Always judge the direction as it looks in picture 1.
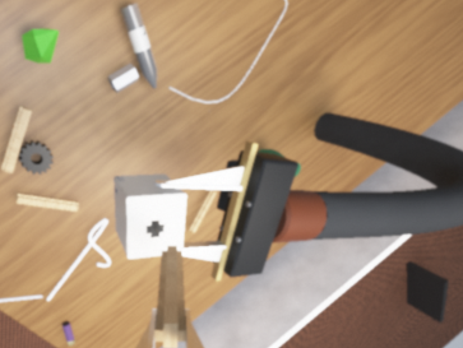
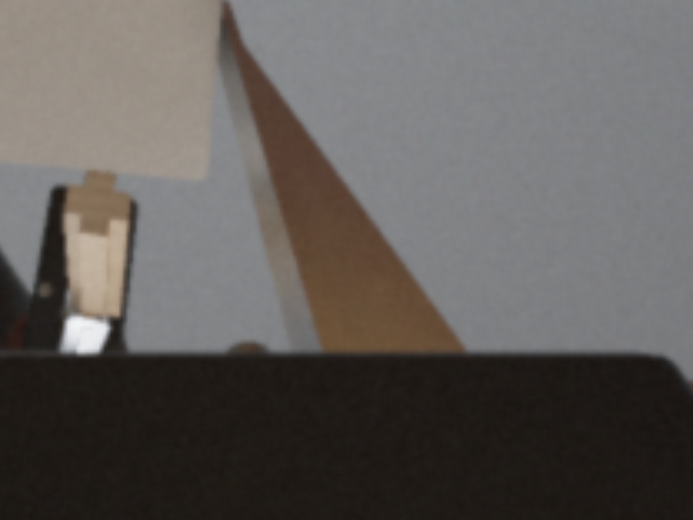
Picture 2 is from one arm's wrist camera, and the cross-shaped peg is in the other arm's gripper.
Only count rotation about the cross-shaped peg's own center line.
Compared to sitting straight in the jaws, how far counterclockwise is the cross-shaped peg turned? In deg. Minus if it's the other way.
0
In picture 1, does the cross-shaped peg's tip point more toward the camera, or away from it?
away
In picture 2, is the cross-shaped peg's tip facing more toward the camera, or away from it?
toward
